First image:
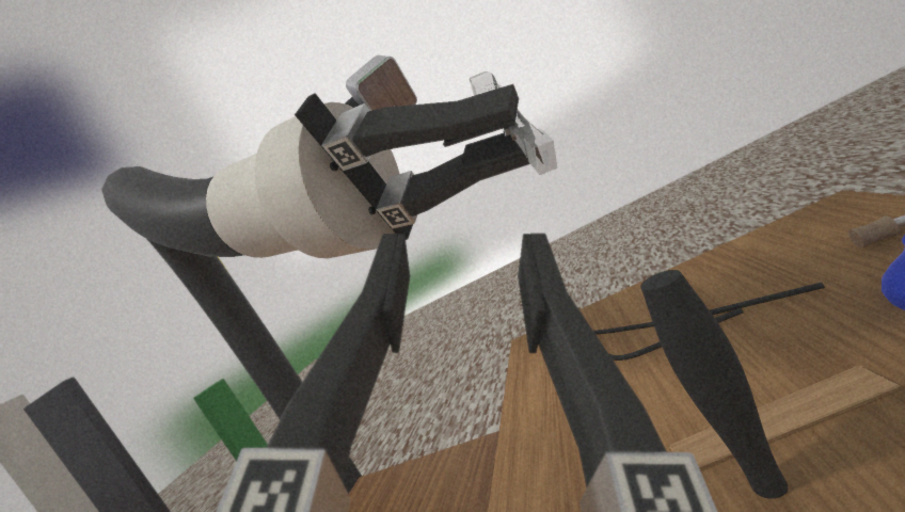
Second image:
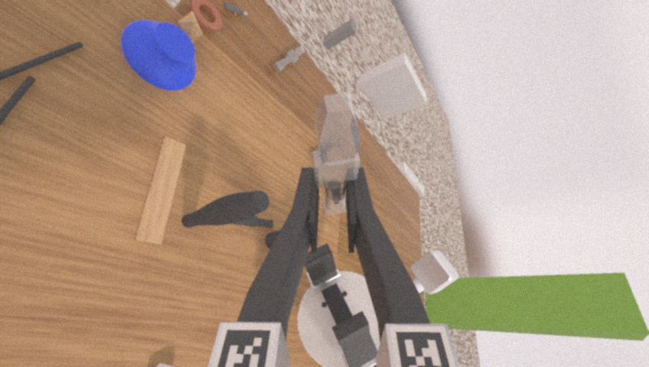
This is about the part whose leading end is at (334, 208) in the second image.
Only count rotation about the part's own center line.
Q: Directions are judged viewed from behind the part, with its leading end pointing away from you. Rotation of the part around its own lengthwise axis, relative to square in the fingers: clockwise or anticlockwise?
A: Anticlockwise

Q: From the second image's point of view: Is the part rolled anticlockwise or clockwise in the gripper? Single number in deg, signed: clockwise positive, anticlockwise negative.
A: -10
